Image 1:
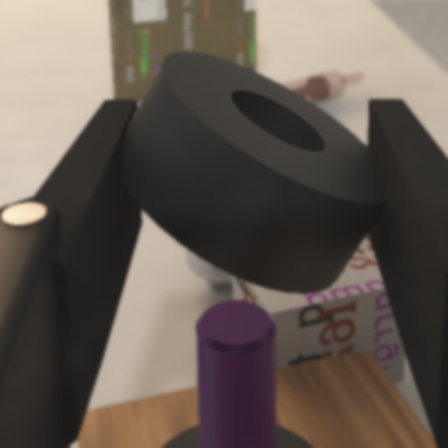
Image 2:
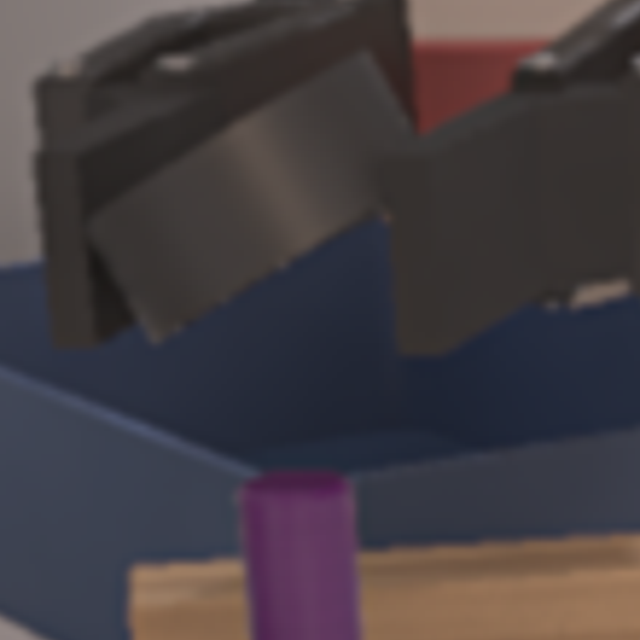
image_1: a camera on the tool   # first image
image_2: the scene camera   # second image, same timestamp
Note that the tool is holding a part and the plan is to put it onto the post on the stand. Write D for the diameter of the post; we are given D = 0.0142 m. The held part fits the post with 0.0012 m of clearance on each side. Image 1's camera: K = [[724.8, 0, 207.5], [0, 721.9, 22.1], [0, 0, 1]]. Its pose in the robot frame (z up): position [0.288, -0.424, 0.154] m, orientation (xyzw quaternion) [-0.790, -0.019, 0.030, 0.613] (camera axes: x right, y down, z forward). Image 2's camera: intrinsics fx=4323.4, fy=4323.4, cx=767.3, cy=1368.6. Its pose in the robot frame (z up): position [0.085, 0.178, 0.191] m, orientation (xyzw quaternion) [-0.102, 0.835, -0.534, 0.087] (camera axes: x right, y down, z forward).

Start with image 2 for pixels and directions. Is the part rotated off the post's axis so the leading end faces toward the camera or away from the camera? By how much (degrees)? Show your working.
If it were straight, the part would be seen about 80° from end-on
It's seen about 90° from end-on
Its back end leans 90 - 80 = 10° away from the camera, so its leading end points toward the camera
Answer: toward, 10°
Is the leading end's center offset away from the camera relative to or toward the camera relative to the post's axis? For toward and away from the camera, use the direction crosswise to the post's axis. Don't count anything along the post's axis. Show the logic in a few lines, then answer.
Image 2: leading end at (296, 258), post at (293, 481)
Image 1: leading end at (229, 203), post at (235, 321)
Let g be the gap along the axis, d the offset away from image 2's camera, and s the offset to the right in image 2
s ≈ 2.5 mm
In image 2 it looks 26.4 mm out along the axis: 0.98 g + 0.22 d = 26.4
In image 1 it looks 17.4 mm out along the axis: 0.8 g - 0.56 d - 0.2 s = 17.4
Solving: g = 25.8 mm, d = 4.9 mm
Answer: away
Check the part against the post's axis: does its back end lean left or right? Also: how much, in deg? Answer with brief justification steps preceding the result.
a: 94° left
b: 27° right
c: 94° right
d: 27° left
Leading end at (296, 258)
10 mm back along its center line: (251, 184)
If it were straight, that would be at (289, 173)
The difference has a component of 38.2 px left
At about 8.35 px/mm, that's 38.2 / 8.35 = 4.6 mm
Its back end leans asin(4.6 / 10) = 27° that way, so its leading end points right
Answer: d
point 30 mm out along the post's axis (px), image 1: (232, 164)
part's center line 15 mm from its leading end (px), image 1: (274, 125)
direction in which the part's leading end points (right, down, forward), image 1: [-0.46, 0.86, 0.23]
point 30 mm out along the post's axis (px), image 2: (273, 231)
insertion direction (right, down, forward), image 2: [0.04, 0.91, 0.41]
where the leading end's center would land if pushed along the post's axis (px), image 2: (313, 471)
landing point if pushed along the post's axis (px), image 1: (231, 342)
